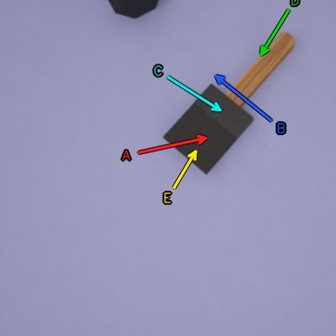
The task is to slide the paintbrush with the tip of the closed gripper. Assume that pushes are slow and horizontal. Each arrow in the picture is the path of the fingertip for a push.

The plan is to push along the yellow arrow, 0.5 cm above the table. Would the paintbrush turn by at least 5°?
No
